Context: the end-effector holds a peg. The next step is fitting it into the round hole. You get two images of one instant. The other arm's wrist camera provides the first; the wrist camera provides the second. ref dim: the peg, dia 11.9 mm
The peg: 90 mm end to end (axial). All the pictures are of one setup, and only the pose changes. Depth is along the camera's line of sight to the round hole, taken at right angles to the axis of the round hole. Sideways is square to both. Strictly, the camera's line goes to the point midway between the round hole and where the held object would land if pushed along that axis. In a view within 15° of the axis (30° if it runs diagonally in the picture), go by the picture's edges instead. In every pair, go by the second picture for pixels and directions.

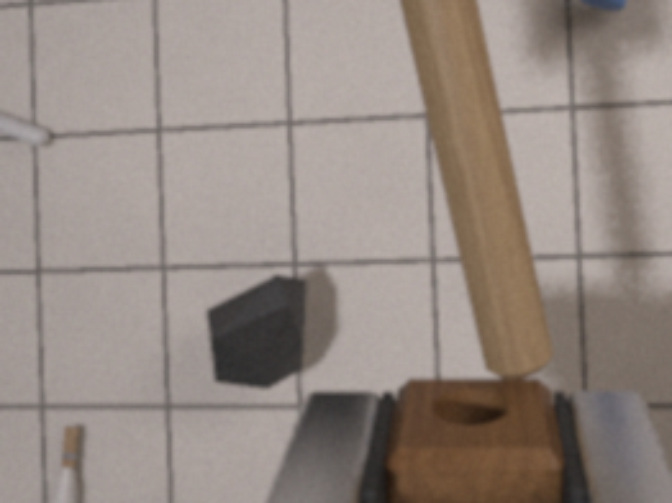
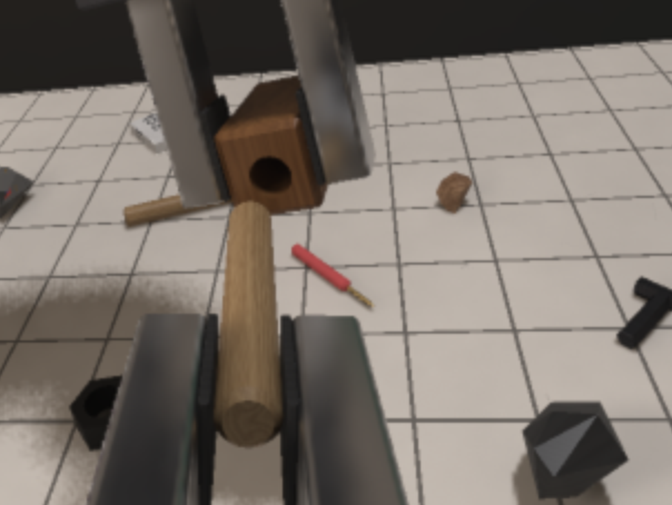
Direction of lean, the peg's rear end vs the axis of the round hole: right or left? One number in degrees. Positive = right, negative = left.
9.6
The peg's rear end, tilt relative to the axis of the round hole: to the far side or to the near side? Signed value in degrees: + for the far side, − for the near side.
-8.0
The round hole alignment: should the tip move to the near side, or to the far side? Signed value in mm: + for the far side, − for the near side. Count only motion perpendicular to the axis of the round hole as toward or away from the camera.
-14
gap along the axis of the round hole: 2 mm

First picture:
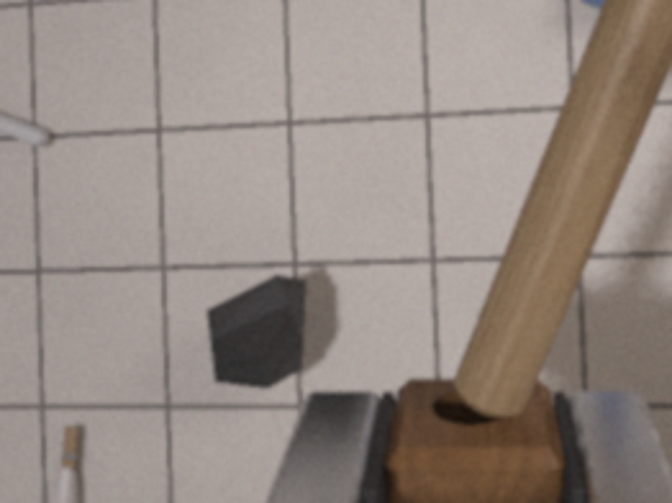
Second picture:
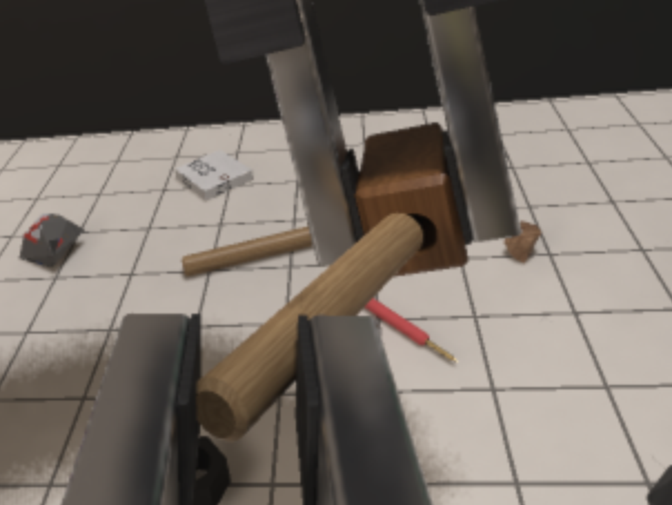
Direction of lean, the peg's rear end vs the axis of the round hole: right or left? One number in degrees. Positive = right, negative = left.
-20.4
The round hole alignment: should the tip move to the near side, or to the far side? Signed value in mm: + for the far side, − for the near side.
2
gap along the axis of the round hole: 2 mm

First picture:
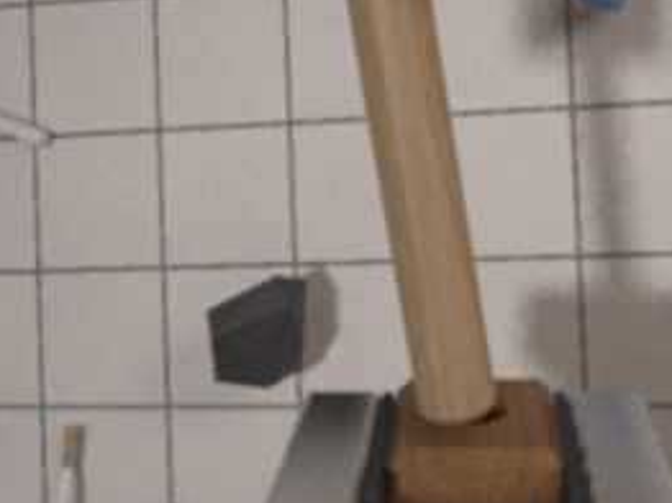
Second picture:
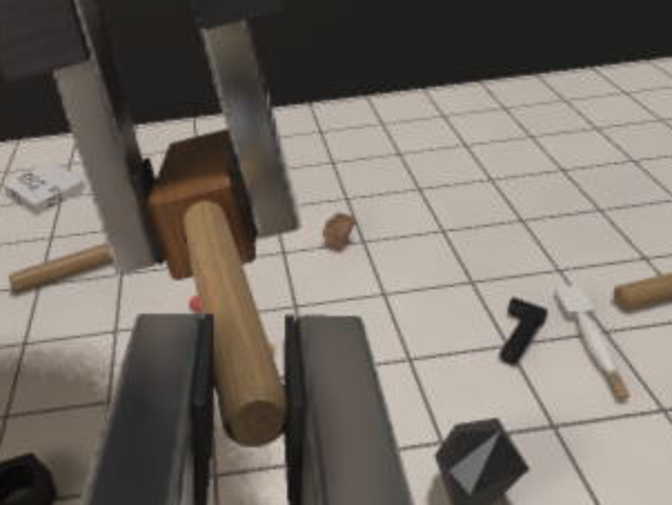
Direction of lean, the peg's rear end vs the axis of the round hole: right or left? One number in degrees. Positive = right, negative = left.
9.4
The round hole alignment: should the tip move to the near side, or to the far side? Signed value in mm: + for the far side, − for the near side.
6
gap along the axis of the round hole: 2 mm
